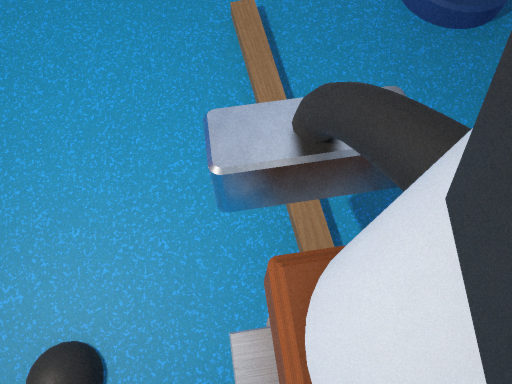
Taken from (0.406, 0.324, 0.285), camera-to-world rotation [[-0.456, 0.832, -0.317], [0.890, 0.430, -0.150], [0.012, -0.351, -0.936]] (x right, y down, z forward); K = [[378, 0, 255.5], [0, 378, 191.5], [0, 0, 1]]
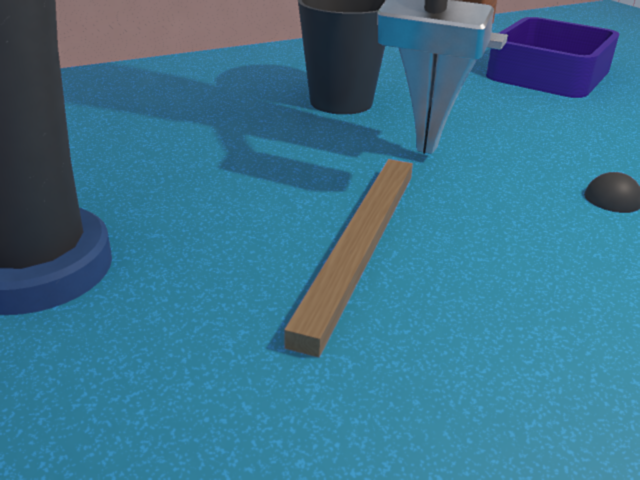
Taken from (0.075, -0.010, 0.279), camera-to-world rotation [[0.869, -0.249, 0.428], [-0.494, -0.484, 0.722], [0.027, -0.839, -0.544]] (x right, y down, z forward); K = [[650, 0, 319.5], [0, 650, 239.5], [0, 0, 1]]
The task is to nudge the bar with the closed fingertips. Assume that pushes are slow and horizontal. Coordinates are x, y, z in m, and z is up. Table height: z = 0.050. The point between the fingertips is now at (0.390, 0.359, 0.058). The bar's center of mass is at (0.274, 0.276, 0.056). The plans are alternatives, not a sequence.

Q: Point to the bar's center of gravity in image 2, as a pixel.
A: (360, 238)

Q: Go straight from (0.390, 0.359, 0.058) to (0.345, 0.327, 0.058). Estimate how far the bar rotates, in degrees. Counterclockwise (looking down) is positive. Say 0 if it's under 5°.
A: 0

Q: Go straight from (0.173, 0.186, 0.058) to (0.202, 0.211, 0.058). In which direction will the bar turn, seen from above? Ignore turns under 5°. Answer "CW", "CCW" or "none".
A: none
